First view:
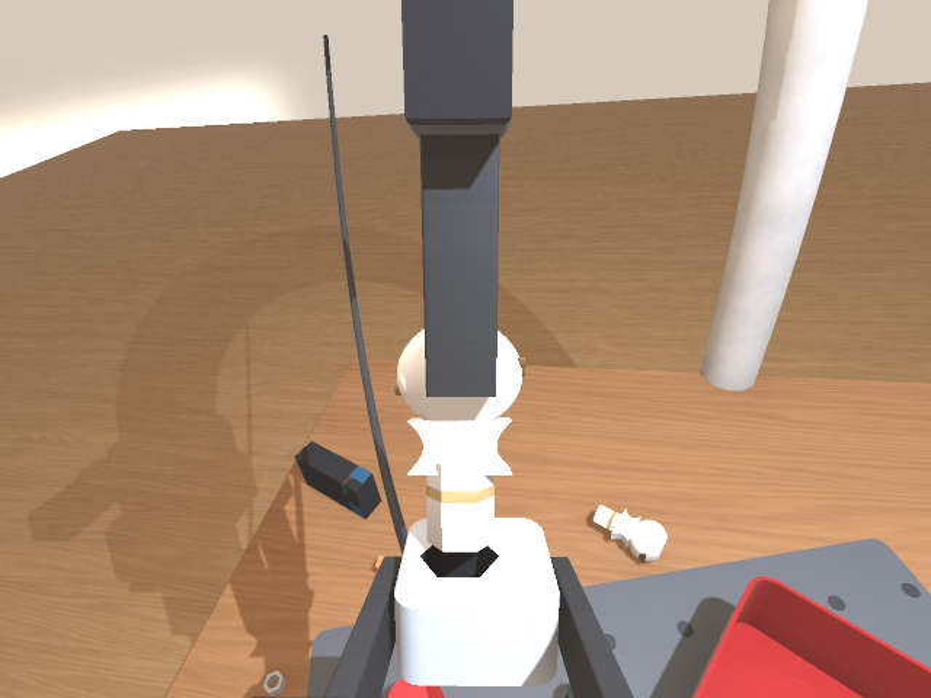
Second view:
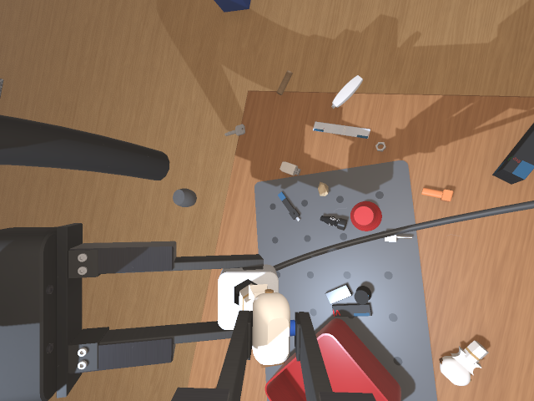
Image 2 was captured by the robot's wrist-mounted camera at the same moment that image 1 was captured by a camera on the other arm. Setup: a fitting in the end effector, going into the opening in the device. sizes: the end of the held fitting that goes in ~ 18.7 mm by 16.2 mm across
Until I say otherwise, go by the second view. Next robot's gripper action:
Tilt the fitting's back end 13 degrees left, pivoting on its tip. Shift the fitting 2.2 mm left. Then guide it straight in.
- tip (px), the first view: [460, 542]
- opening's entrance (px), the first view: [459, 556]
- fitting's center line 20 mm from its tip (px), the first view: [460, 468]
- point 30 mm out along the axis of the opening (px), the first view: [458, 451]
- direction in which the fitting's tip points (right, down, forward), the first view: [0.01, 1.00, -0.07]
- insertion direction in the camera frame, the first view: [0.00, 0.99, 0.16]
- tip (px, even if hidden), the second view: [250, 296]
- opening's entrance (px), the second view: [247, 294]
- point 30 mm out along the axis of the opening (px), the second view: [246, 312]
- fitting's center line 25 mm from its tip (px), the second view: [260, 311]
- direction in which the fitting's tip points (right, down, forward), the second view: [-0.28, -0.02, 0.96]
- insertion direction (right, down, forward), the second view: [-0.05, -0.02, 1.00]
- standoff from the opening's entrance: 2.8 mm
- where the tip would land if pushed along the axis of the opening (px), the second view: [250, 295]
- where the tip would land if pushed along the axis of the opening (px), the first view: [460, 551]
